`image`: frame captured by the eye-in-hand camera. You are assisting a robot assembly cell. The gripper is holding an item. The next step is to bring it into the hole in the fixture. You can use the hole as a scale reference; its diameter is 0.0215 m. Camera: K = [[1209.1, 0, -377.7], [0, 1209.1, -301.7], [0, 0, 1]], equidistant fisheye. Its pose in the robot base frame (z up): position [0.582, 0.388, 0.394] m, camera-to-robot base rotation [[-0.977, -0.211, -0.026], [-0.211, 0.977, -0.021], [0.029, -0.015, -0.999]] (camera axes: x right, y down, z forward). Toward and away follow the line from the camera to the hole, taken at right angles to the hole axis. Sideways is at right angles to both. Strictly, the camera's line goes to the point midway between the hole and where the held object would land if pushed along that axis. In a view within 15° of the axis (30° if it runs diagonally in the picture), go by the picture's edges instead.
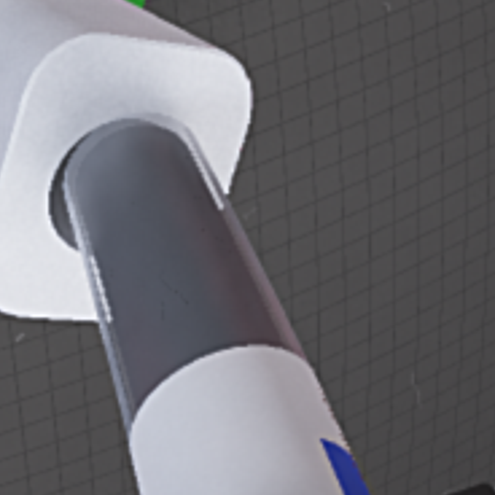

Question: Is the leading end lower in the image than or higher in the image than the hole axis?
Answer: Higher
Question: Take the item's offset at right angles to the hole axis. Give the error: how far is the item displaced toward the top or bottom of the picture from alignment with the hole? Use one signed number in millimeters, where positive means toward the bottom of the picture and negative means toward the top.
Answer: -3.1 mm
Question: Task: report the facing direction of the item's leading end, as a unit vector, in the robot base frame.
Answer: [-0.18, -0.19, -0.97]
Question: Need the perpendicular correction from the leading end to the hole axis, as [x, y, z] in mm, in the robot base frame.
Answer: [-0.5, 3.9, 0.0]
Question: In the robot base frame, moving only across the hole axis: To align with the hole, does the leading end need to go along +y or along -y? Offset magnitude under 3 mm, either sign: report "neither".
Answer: +y
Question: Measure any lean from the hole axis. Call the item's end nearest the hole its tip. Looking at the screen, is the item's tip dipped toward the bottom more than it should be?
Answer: No
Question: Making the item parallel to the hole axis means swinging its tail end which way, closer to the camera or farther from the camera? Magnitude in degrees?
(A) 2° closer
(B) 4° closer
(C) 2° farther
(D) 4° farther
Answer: D
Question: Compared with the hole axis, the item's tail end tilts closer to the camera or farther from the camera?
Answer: Closer
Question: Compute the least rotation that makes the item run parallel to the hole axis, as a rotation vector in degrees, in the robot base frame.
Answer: [11, -10, 0]
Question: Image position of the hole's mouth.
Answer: x=116, y=188
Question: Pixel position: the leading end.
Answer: x=132, y=172
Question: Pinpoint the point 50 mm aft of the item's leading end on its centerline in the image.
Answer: x=217, y=398
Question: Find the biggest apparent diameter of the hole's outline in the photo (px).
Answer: 151 px
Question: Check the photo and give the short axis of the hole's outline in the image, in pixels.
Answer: 118 px
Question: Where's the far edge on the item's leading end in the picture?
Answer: x=171, y=207
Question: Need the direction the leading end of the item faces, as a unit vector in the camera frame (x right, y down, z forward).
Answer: [0.19, -0.13, 0.97]
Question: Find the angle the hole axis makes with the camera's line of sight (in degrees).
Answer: 34°
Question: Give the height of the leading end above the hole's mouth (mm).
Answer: 4.0 mm
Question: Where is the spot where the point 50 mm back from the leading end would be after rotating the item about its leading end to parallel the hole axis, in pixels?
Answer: x=322, y=328
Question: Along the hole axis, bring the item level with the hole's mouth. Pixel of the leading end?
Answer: x=121, y=163
